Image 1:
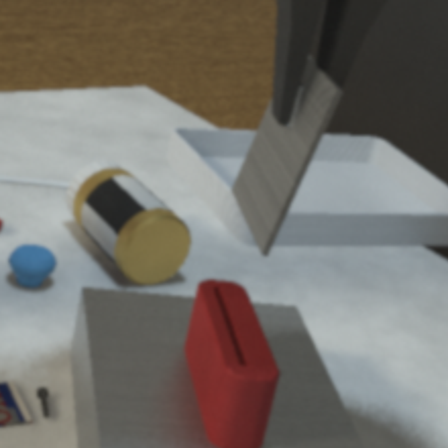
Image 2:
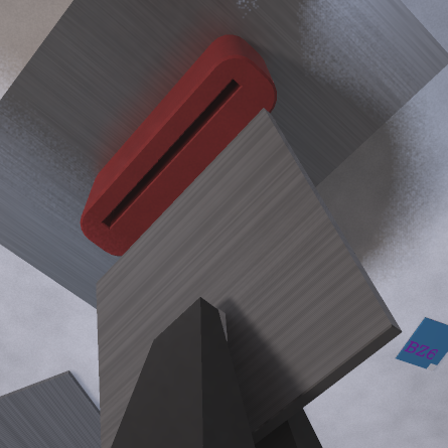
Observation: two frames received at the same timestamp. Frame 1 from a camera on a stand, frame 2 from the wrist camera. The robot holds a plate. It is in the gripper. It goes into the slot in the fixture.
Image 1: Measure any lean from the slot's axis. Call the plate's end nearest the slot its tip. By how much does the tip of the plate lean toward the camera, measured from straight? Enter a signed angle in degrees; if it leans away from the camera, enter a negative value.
4°
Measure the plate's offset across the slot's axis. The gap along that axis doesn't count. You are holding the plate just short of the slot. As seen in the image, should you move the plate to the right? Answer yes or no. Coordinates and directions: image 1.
Yes
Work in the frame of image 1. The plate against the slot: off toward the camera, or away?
away
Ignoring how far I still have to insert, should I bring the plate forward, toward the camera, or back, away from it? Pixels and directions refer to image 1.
I should bring it forward.
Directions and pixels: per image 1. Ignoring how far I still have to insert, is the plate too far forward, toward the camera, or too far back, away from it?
It's too far back.
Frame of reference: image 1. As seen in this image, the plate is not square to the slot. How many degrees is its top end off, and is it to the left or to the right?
11 degrees, to the right
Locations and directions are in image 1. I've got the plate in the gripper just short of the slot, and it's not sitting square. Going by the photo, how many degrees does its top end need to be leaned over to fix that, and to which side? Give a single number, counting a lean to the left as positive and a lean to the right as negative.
11°
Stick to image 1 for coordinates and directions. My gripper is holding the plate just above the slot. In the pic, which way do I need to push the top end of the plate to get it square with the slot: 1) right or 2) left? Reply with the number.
2
